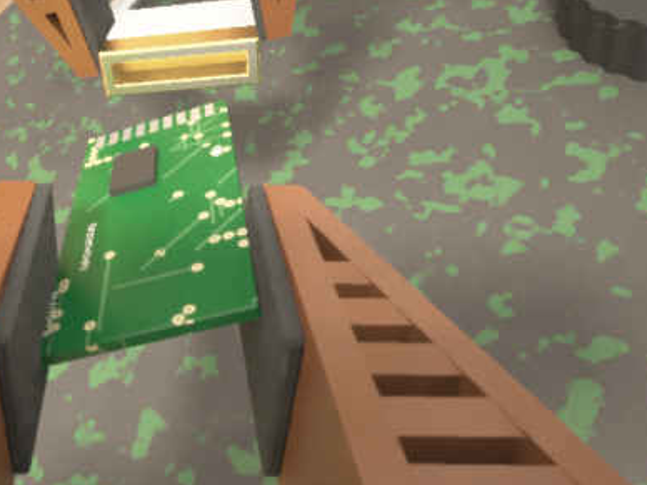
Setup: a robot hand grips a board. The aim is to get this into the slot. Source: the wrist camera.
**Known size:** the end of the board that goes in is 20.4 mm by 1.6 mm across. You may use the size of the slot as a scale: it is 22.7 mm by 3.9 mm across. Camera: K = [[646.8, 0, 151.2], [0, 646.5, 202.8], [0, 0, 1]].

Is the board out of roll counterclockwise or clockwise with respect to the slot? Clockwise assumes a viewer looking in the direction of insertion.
Counterclockwise

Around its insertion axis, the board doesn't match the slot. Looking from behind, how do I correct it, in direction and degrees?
Clockwise by 11°

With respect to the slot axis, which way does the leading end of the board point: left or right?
Left

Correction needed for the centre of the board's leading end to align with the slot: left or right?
Right

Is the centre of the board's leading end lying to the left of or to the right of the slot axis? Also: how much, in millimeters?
1.1 mm left

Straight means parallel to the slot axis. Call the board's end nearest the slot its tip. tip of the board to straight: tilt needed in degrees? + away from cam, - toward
-3°

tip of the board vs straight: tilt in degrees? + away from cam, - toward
+3°

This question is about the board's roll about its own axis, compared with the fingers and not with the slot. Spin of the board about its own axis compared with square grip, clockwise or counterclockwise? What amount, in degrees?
20° counterclockwise

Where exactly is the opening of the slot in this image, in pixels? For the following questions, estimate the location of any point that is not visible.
x=179, y=69

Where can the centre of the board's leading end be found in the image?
x=157, y=124

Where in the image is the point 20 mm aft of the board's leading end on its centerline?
x=153, y=197

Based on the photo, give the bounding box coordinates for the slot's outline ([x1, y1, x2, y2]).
[111, 52, 247, 85]

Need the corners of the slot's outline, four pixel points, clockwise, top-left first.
x=111, y=64, x=245, y=52, x=247, y=74, x=115, y=85

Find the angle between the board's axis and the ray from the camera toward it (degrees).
25

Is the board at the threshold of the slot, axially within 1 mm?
No

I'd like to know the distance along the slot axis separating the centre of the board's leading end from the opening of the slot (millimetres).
20.7

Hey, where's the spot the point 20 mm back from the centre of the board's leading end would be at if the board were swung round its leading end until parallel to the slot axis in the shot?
x=135, y=201

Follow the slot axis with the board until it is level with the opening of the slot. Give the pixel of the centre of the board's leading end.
x=172, y=68
